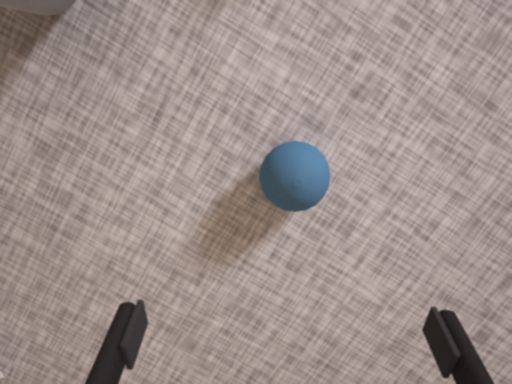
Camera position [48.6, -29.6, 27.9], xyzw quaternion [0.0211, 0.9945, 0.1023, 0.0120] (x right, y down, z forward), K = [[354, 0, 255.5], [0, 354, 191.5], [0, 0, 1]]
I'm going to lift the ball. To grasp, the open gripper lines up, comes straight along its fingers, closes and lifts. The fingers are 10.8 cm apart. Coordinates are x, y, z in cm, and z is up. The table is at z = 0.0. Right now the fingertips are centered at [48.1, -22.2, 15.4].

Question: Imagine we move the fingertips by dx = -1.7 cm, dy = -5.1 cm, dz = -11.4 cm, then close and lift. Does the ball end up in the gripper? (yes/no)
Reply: no

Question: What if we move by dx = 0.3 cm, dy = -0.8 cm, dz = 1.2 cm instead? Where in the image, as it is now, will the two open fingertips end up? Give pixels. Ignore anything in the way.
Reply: [123, 308] and [433, 316]

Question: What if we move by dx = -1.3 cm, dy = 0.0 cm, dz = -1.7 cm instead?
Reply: [188, 289] and [438, 295]
